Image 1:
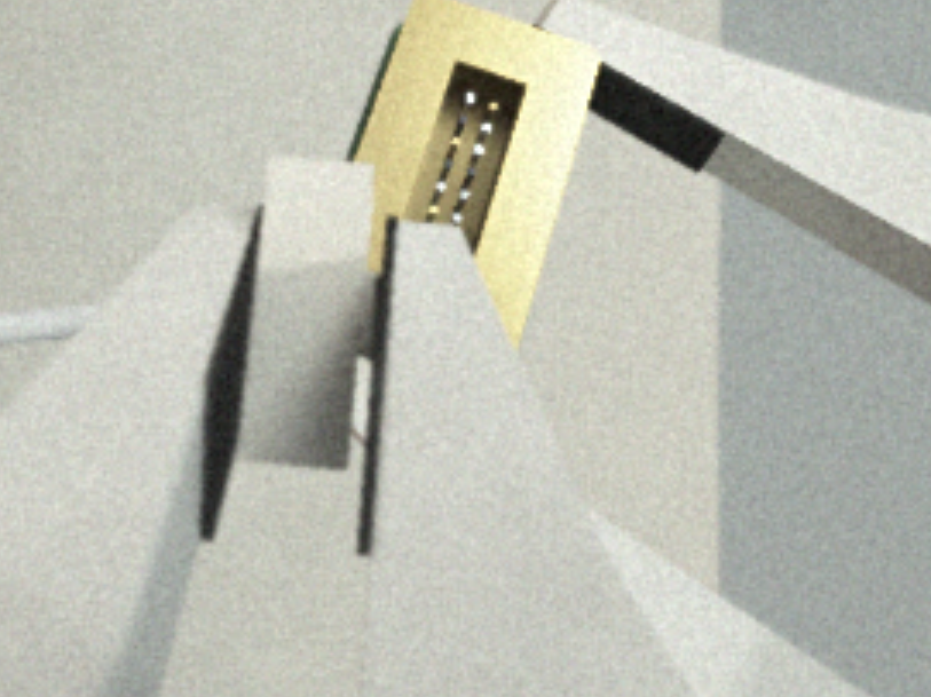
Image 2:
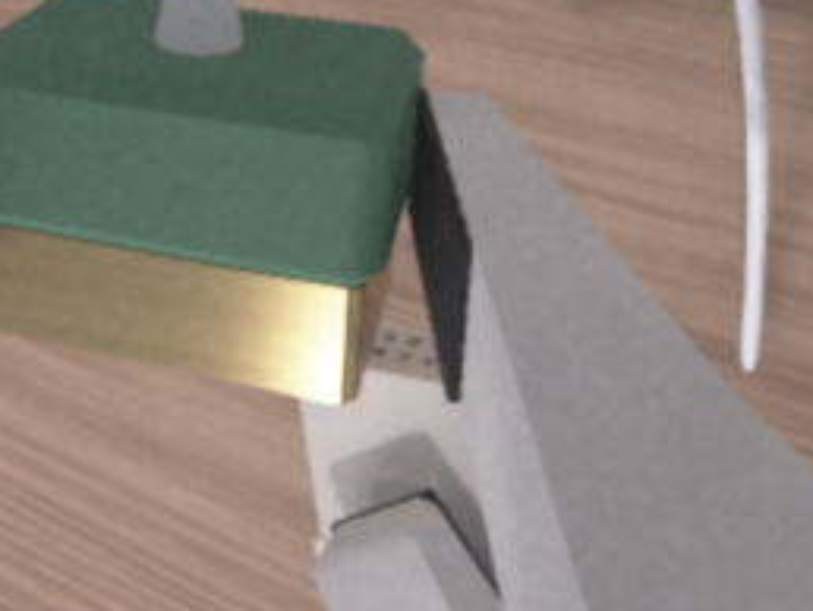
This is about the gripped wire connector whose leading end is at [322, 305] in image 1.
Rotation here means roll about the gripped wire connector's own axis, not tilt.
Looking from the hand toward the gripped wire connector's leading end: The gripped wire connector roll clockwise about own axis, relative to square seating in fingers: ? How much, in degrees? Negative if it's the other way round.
0

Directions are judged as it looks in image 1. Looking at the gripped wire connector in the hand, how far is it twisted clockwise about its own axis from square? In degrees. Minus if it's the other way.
0
